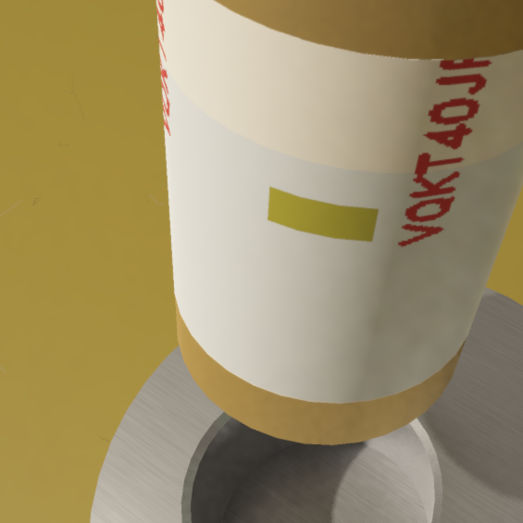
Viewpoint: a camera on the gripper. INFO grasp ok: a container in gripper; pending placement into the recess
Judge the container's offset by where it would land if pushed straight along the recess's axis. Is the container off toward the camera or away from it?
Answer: away

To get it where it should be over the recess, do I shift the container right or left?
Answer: left

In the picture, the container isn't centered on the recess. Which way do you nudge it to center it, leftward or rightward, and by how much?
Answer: Leftward, 9 mm

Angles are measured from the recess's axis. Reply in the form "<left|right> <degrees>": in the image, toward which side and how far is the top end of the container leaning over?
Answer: right 10

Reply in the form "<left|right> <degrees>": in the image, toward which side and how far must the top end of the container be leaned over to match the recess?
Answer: left 10

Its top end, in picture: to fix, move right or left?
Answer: left

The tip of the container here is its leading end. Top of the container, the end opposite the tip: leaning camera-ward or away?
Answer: Away

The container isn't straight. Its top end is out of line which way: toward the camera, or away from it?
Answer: away

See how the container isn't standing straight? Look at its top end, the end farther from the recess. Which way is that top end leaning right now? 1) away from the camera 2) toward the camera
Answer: 1
